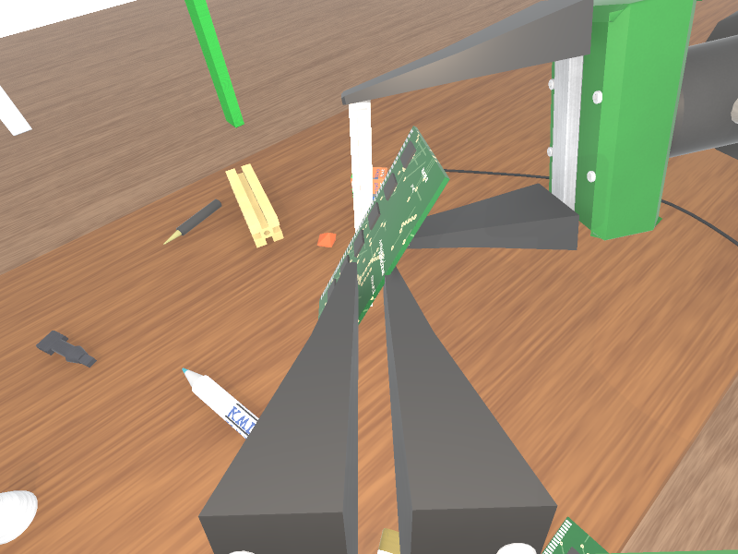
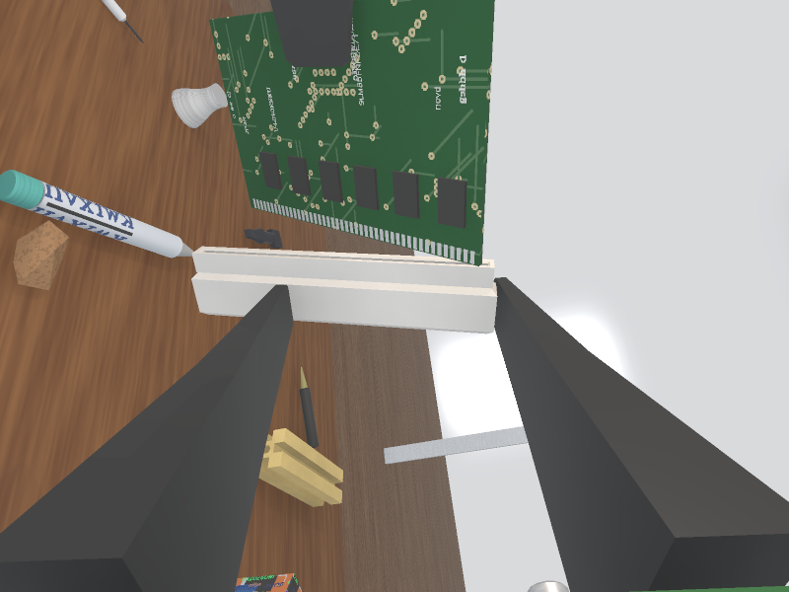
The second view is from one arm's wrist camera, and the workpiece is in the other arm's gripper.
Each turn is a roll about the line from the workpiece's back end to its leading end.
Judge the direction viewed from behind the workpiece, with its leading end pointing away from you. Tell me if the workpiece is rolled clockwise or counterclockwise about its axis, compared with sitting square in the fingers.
Clockwise
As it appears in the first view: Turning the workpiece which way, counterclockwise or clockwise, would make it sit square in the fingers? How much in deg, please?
Counterclockwise, 29°
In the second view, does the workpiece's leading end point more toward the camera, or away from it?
Away
